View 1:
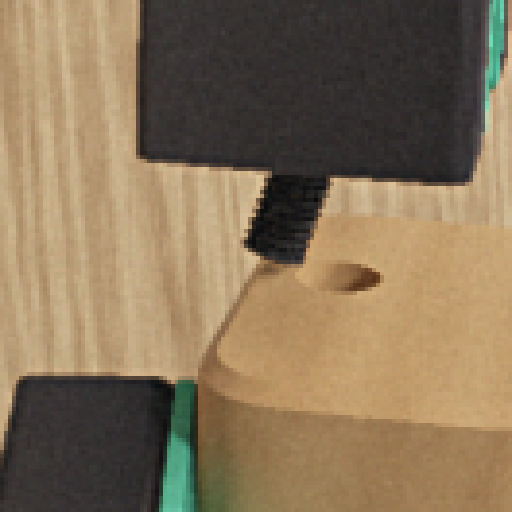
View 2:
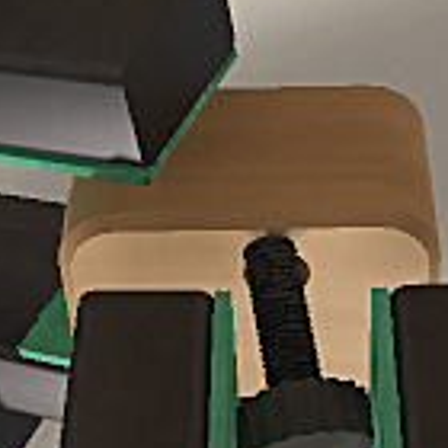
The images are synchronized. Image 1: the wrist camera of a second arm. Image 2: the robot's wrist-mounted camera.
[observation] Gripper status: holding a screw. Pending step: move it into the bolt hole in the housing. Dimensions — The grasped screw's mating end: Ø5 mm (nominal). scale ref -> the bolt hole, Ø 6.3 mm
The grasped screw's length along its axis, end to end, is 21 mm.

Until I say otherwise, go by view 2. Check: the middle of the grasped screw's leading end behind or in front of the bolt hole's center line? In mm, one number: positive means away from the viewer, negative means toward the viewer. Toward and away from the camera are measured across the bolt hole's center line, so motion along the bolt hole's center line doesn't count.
-4.9
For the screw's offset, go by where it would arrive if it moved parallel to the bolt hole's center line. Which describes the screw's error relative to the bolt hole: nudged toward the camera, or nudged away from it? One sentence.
It's nudged toward the camera.
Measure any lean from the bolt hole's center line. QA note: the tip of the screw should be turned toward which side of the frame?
Right
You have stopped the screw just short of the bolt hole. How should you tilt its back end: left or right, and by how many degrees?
Left, 9°
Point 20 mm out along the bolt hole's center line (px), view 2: (277, 441)
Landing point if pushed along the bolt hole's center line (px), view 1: (271, 273)
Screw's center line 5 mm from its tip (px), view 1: (294, 190)
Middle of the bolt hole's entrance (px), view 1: (339, 276)
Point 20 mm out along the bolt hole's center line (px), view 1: (349, 6)
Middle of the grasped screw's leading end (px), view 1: (272, 254)
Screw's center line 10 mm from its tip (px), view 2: (287, 345)
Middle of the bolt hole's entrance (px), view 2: (276, 273)
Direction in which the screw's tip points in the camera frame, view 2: [-0.17, -0.78, 0.60]
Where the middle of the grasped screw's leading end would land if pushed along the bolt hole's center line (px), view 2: (268, 236)
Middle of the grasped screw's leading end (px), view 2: (268, 248)
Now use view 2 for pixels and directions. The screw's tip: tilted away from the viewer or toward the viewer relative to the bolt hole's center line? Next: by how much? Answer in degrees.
16° toward
